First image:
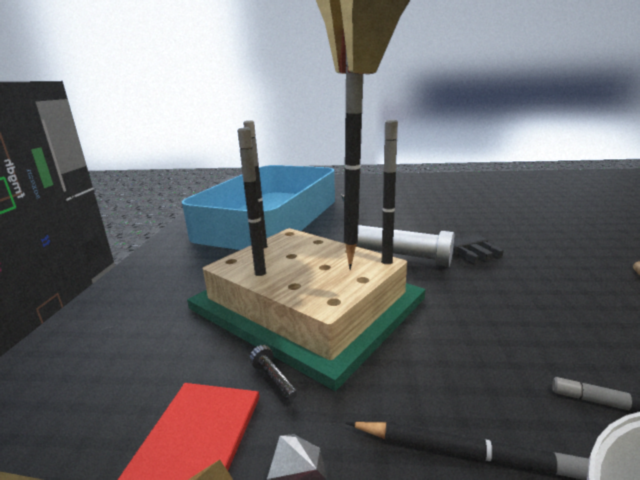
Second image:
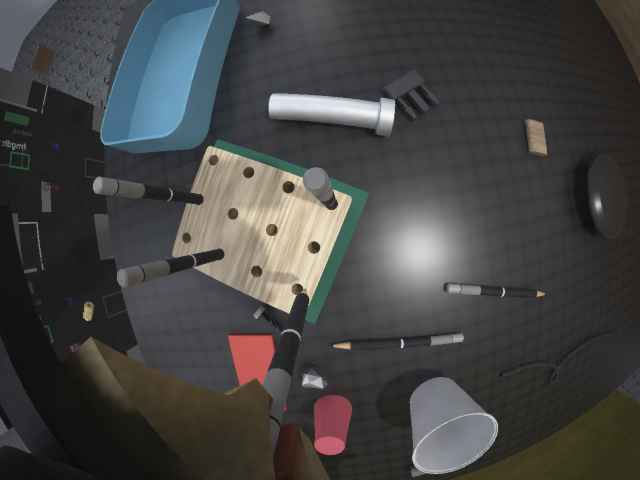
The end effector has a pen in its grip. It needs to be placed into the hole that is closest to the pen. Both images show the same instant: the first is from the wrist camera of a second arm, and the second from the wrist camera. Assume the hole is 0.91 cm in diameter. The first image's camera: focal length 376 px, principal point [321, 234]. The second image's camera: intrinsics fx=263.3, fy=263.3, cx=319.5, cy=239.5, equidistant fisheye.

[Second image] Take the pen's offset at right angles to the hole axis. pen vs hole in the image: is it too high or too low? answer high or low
high
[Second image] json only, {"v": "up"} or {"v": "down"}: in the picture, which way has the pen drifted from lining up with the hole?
{"v": "up"}
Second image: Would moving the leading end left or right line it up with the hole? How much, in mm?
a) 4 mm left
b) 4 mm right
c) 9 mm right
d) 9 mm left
d
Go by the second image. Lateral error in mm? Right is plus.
9 mm
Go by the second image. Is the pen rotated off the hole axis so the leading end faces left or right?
Left
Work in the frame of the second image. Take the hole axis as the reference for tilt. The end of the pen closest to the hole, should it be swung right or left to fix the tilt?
It should be swung right.
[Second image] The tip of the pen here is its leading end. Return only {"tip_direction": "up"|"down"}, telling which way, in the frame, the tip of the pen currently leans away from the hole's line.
{"tip_direction": "up"}
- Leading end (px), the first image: [350, 270]
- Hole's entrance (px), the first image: [333, 302]
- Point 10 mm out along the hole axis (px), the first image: [333, 288]
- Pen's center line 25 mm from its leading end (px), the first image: [350, 233]
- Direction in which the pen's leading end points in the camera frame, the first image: [0.02, 0.88, 0.47]
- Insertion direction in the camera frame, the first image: [0.04, 0.92, 0.39]
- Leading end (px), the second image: [305, 288]
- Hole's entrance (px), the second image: [297, 289]
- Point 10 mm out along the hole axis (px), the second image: [294, 292]
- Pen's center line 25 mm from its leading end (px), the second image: [301, 303]
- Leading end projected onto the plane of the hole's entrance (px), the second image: [309, 281]
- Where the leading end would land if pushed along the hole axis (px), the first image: [350, 298]
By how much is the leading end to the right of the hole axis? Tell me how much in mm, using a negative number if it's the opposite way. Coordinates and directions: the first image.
+11
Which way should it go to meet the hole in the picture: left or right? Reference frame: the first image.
Left
